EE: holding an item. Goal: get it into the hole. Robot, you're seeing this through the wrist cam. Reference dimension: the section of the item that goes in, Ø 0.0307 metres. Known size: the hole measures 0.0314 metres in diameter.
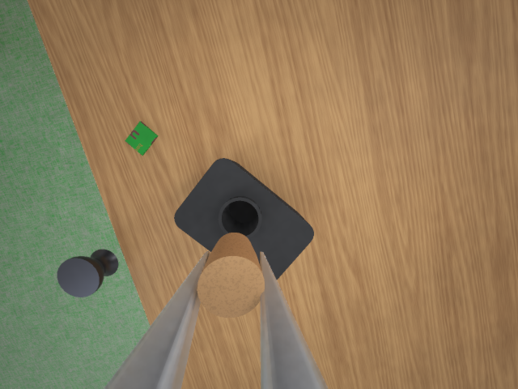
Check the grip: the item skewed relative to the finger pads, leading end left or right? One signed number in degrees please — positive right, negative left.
-6

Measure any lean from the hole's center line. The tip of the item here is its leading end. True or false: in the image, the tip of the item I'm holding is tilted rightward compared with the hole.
False

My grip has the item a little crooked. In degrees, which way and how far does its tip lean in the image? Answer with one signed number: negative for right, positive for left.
6°

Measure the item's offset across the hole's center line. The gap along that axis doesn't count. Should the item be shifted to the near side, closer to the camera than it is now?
Yes

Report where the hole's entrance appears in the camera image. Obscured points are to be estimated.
(240, 218)

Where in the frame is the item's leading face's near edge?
(239, 233)

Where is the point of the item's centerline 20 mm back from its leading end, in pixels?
(233, 264)

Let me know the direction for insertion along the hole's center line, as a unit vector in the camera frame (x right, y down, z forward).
[0.00, -0.13, 0.99]

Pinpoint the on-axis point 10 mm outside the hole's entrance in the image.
(238, 222)

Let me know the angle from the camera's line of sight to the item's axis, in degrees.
25

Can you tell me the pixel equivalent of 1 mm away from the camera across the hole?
1.1

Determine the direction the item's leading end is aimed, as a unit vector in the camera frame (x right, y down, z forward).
[-0.11, -0.13, 0.98]

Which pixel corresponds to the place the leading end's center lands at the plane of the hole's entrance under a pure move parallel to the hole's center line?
(238, 236)
